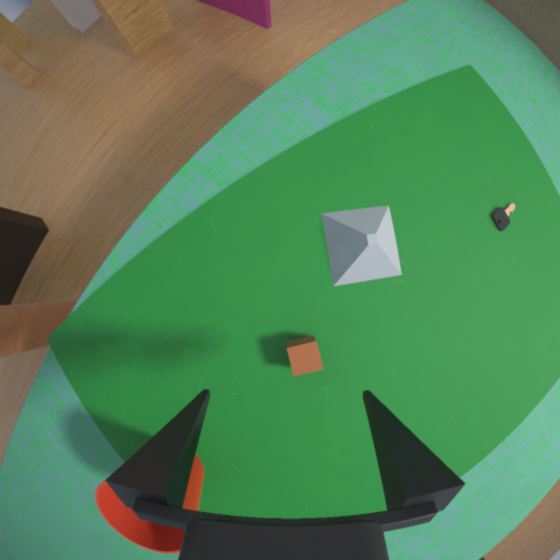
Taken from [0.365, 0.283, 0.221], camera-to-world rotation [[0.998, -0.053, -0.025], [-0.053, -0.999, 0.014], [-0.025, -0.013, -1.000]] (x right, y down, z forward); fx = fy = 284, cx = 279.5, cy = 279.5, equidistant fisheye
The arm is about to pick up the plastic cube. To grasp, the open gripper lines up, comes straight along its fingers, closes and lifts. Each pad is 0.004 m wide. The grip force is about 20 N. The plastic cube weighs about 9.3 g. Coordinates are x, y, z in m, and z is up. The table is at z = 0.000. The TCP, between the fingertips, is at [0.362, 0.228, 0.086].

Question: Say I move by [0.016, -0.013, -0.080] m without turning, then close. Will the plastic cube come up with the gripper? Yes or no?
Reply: No
